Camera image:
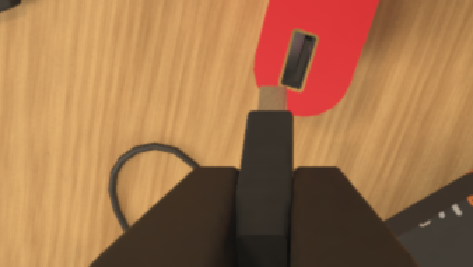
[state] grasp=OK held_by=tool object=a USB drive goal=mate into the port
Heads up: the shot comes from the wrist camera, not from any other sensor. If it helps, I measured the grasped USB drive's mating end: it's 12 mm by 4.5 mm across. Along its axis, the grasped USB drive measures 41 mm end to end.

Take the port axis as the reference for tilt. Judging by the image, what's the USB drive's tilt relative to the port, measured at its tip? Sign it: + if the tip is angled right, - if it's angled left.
-4°

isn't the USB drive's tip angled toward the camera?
yes

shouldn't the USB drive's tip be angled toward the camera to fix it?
no

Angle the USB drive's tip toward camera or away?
away

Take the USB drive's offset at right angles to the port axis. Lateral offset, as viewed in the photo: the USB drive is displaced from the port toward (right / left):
Left

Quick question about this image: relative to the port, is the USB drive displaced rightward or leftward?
It's displaced leftward.

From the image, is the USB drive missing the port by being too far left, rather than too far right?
Yes

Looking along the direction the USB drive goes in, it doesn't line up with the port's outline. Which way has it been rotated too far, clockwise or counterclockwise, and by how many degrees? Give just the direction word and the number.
counterclockwise 16

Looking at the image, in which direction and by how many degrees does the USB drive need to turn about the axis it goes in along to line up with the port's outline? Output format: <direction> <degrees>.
clockwise 16

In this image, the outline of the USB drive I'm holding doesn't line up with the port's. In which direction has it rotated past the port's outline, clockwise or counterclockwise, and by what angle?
Counterclockwise, 16°.
